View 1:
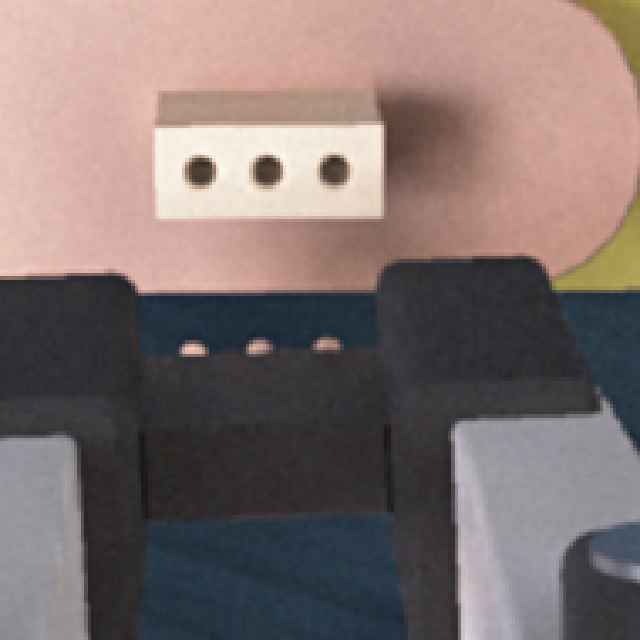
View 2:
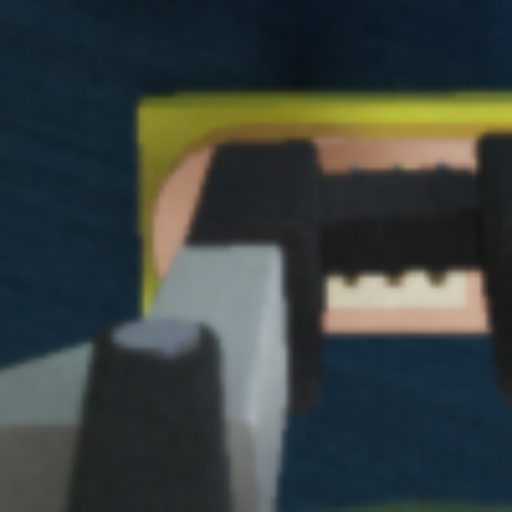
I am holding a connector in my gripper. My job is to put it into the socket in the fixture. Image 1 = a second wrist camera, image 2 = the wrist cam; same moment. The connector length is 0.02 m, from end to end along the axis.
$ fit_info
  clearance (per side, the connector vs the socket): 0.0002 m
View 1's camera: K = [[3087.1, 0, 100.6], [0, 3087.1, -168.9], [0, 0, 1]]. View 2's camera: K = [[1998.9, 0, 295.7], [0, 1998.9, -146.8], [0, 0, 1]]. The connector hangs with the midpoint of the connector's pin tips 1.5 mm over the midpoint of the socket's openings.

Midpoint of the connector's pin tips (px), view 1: [260, 354]
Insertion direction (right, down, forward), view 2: [0.04, -0.11, 0.99]
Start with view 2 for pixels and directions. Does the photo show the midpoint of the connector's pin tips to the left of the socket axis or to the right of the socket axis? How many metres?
Right, 0.0008 m
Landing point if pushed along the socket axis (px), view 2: [398, 166]
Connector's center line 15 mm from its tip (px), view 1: [264, 442]
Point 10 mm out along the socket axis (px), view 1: [272, 216]
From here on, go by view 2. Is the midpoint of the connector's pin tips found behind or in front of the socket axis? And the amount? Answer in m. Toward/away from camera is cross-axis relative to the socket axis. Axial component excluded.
In front, 0.0093 m
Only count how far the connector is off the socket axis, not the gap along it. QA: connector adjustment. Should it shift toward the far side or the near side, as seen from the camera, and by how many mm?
Far side, 9.3 mm
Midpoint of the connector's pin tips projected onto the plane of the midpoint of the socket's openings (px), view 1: [260, 346]
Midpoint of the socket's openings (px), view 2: [392, 278]
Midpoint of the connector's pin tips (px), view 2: [398, 171]
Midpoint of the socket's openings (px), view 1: [268, 172]
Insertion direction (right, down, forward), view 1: [0.04, -0.11, 0.99]
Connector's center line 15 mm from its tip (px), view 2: [401, 226]
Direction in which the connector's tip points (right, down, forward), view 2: [0.04, -0.11, 0.99]
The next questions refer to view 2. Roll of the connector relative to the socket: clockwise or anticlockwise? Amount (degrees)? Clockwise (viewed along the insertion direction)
Anticlockwise, 2°
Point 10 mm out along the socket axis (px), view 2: [393, 319]
